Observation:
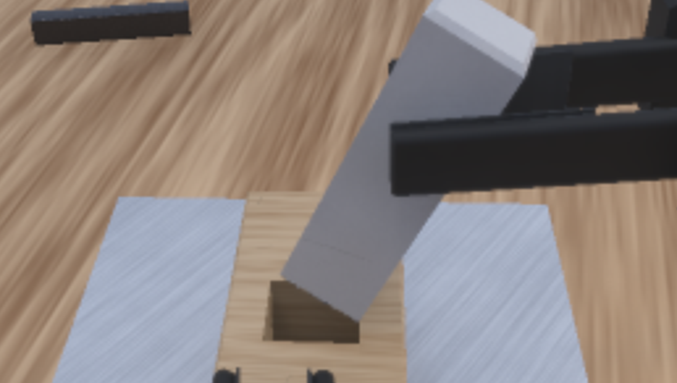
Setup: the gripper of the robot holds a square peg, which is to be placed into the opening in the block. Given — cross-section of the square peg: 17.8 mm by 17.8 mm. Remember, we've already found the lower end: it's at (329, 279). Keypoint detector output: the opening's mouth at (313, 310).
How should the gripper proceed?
Swing the square peg's rear end 25° to the left, pivoting on its lower end. Twist it 15° anticlockwise, as seen from its rear end. Shift the square peg 3 mm to the left and 4 mm nearer to the camera. Then guide it straight in.

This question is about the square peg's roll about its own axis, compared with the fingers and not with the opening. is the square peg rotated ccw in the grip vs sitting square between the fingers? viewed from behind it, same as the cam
no
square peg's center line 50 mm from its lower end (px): (467, 53)
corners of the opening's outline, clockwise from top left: (270, 280), (360, 283), (359, 343), (262, 340)
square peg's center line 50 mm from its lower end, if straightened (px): (335, 23)
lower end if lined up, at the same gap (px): (313, 292)
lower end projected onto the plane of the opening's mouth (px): (328, 297)
